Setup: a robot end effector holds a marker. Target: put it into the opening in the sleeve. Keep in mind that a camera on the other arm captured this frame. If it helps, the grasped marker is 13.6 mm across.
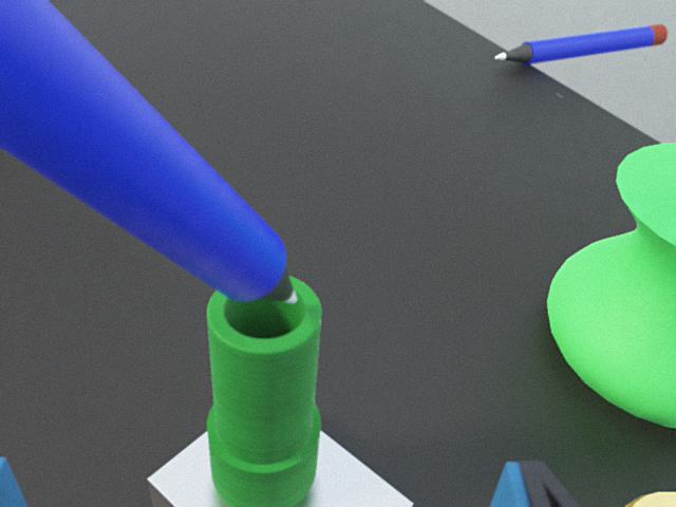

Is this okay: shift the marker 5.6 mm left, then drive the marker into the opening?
No. Tilt the marker's top 21 deg right and 28 deg to the far side, pivoting on its leading end. Then make that move, and slide it straight in.
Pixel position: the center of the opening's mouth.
[264, 308]
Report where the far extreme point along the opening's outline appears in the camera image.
[266, 280]
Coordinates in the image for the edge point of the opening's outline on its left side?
[223, 307]
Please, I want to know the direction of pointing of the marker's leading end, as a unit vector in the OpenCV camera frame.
[0.28, 0.34, 0.90]
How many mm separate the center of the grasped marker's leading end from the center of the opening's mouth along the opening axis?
2.4 mm
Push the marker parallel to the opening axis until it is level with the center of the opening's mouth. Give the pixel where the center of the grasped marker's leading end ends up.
[293, 308]
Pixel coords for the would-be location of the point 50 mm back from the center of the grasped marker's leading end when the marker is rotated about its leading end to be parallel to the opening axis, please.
[303, 60]
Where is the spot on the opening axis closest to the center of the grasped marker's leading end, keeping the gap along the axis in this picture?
[264, 299]
